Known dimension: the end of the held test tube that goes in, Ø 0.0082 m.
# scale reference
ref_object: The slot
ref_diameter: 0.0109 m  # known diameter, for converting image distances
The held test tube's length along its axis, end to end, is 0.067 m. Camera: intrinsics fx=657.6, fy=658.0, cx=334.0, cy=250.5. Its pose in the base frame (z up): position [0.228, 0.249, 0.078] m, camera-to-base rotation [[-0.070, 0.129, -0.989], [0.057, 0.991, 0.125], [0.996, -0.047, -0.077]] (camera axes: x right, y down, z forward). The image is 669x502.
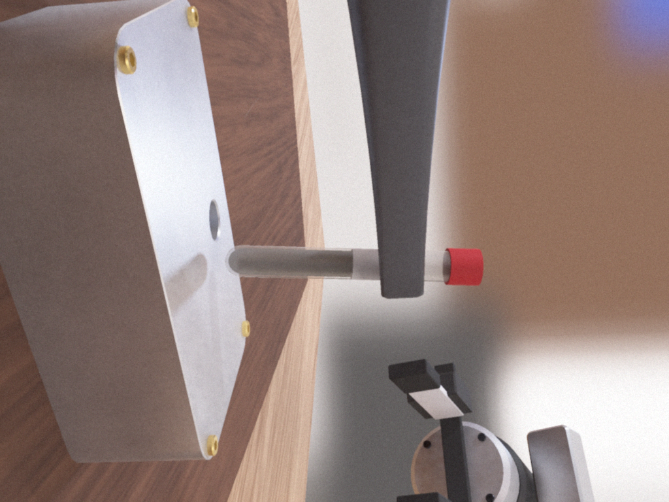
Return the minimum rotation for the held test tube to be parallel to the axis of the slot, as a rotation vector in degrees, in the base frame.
[5, 8, 0]

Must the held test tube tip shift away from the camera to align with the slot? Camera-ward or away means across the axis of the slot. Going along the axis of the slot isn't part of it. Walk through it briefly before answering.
Tip at (225, 260), slot at (214, 220)
Gap along the axis ≈ 3.8 mm
Pushed straight in, it lands at (211, 261)
Its miss has a component of 6.0 px toward the camera
Scale that way ≈ 0.98 px/mm
Offset = 6.0 / 0.98 = 6.1 mm
So: yes

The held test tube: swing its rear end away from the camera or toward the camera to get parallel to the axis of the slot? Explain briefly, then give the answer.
If it were straight, the held test tube would be seen about 76° from end-on
It's seen about 85° from end-on
Its rear end leans 85 - 76 = 9° away from the camera, so its tip points toward the camera
So: toward

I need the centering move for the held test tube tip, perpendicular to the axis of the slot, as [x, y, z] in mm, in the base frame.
[-7.1, -10.0, 0.0]

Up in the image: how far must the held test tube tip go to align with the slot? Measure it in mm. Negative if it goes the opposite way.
10.7

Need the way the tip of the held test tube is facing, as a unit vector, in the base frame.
[0.14, -0.09, -0.99]

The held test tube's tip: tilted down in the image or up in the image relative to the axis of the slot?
up

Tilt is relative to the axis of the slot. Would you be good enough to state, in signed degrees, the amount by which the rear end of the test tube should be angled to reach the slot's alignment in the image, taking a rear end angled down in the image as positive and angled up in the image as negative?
-5°

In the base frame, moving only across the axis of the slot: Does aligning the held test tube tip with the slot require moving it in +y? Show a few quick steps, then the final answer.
Move down in the image ≈ -10.7 mm, along [0.10, 0.99, 0.00]
Move away from the camera ≈ 6.1 mm, along [-0.99, 0.10, 0.00]
y: -10.7 × 0.99 + 6.1 × 0.1 = -10.0 mm
So: no

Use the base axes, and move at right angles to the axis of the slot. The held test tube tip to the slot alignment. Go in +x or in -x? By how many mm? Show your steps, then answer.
Move down in the image ≈ -10.7 mm, along [0.10, 0.99, 0.00]
Move away from the camera ≈ 6.1 mm, along [-0.99, 0.10, 0.00]
x: -10.7 × 0.1 + 6.1 × -0.99 = -7.1 mm
So: 7.1 mm -x
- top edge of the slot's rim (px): (213, 200)
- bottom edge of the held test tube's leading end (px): (225, 267)
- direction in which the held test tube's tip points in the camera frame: [-1.00, -0.03, -0.07]
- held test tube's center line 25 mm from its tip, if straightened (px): (321, 256)
